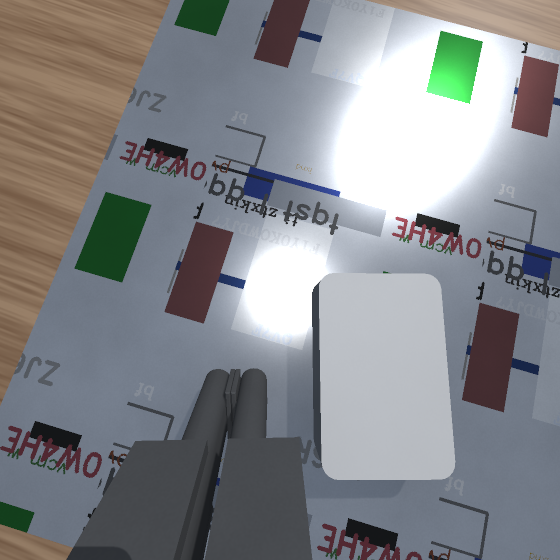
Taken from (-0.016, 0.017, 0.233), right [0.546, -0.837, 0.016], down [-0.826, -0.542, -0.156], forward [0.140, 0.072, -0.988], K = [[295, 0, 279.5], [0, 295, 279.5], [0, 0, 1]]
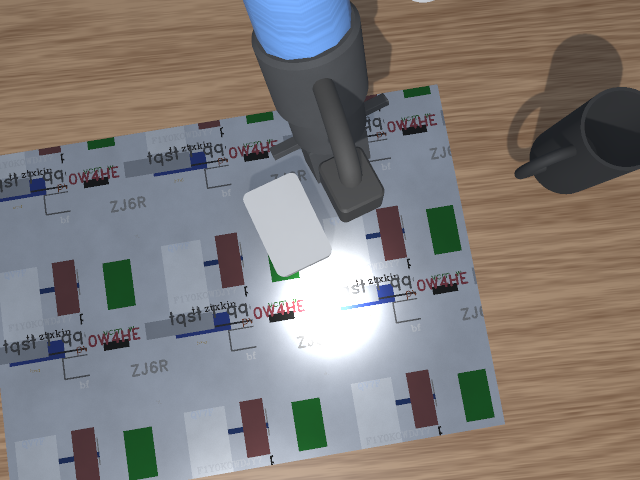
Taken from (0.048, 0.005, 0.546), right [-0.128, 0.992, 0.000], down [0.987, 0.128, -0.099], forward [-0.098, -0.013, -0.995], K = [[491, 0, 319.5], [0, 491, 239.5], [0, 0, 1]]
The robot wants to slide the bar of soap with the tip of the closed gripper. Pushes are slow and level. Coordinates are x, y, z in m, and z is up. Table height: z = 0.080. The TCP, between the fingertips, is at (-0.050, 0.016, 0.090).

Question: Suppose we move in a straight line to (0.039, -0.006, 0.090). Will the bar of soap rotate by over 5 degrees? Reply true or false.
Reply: true

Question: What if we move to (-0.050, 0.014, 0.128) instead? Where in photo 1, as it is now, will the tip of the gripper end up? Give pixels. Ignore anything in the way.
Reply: (226, 418)

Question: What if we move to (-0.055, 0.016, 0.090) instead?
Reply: (230, 400)

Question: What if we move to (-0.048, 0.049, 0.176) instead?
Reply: (30, 379)
